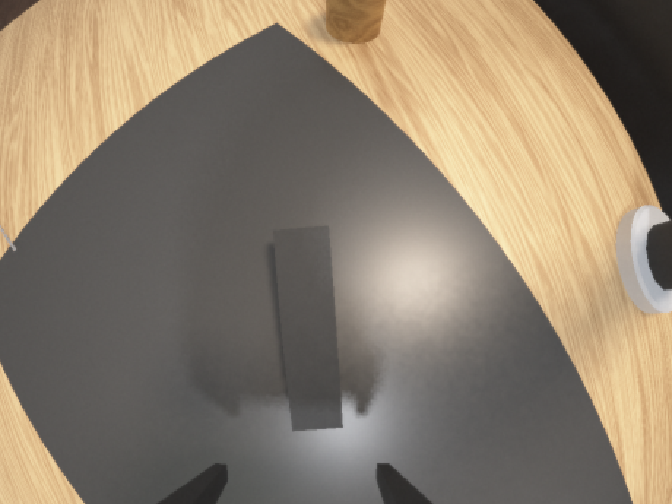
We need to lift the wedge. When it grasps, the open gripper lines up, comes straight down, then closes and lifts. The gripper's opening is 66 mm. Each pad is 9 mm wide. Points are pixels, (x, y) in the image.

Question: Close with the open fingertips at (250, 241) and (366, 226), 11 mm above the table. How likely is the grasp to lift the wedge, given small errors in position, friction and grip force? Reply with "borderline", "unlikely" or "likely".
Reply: likely
